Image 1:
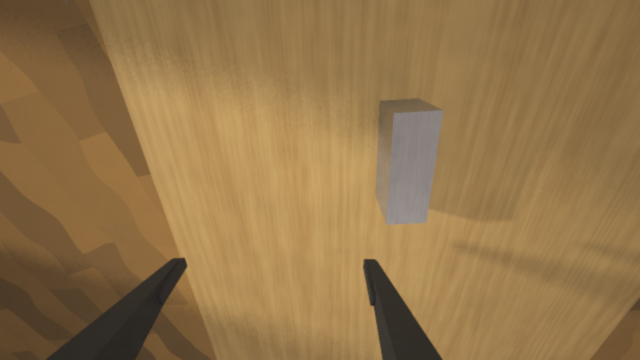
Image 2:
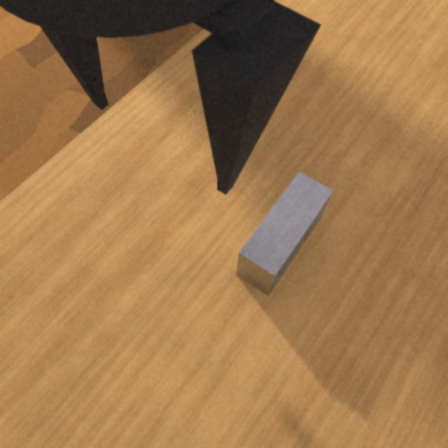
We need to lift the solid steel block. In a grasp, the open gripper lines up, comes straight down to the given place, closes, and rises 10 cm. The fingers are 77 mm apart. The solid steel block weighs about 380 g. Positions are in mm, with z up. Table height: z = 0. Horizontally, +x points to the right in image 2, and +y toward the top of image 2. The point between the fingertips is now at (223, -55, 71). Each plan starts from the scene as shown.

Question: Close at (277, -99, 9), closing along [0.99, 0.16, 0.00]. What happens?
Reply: It slips out as the fingers close.

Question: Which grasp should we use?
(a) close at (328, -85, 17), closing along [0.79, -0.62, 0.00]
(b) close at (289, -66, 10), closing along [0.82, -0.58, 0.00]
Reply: (b)

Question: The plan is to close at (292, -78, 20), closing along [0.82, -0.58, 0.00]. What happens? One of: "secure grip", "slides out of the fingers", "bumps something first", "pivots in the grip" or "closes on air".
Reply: secure grip

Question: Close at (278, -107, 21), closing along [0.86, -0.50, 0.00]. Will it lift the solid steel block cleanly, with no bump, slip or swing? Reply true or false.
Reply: true

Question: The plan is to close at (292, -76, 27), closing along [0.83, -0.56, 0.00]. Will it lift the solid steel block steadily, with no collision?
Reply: Yes

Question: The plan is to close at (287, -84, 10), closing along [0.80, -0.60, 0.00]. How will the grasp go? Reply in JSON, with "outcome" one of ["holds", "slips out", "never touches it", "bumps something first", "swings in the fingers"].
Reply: {"outcome": "holds"}

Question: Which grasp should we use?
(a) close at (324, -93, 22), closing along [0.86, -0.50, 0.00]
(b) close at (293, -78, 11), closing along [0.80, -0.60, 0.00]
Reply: (b)
